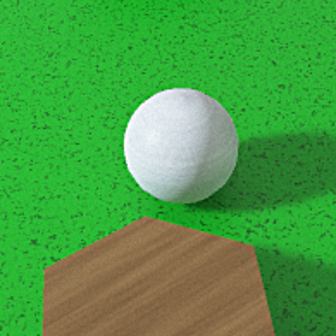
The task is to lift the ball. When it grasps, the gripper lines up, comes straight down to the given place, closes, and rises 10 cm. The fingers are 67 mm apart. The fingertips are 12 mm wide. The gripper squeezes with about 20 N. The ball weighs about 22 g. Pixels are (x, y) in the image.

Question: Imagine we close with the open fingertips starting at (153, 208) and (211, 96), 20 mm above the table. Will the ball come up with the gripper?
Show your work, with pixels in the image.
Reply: Way in: clear.
The fingers overlap it by 21 mm from their tips.
Width at the pads: 41 mm
Once gripped, the pads press on it head-on.
Weight: about 22 g
Center of mass: (181, 145), 2 mm horizontally from the middle of where it's gripped
The pads can hold that.
Answer: Yes.
